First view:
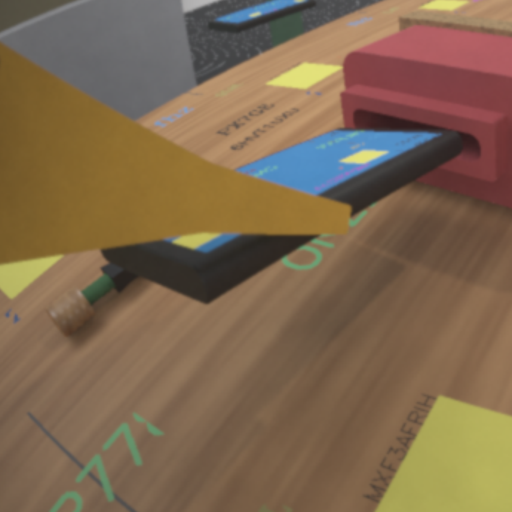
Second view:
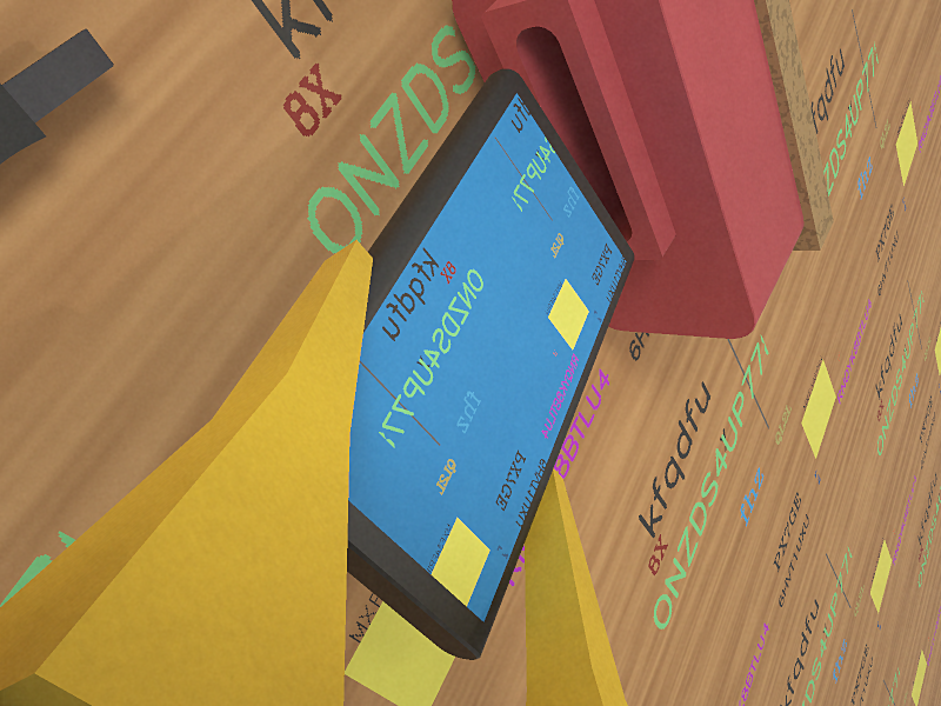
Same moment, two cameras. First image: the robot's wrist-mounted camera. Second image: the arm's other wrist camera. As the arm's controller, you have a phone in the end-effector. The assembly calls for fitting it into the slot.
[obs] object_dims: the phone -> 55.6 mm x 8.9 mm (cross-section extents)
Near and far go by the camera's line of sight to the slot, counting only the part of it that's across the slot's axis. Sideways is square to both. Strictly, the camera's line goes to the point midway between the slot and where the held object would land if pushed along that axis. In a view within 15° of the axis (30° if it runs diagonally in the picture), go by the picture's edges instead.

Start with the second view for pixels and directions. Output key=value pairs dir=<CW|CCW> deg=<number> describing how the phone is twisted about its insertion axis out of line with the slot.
dir=CCW deg=9
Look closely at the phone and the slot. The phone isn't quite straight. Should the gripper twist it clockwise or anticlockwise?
clockwise
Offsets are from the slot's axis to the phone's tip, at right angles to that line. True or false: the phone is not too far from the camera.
True
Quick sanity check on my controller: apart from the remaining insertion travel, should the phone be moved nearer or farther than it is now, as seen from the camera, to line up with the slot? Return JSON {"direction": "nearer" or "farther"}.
{"direction": "farther"}
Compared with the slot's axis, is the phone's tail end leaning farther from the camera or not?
No
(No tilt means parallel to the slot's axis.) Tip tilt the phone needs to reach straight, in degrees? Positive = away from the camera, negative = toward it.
-6°
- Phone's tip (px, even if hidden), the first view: [394, 140]
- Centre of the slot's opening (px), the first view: [411, 134]
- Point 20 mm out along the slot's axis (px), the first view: [377, 157]
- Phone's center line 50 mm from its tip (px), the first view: [289, 189]
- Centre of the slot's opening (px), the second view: [577, 145]
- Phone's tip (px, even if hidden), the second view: [565, 175]
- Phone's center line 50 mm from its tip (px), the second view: [483, 335]
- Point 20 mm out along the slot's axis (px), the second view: [536, 197]
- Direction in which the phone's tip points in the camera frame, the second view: [0.38, -0.73, 0.57]
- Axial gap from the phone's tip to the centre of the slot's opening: 11.1 mm
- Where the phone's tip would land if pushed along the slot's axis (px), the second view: [587, 146]
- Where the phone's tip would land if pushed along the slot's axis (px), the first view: [412, 128]
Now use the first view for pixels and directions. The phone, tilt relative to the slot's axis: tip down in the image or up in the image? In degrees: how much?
Down, 6 degrees
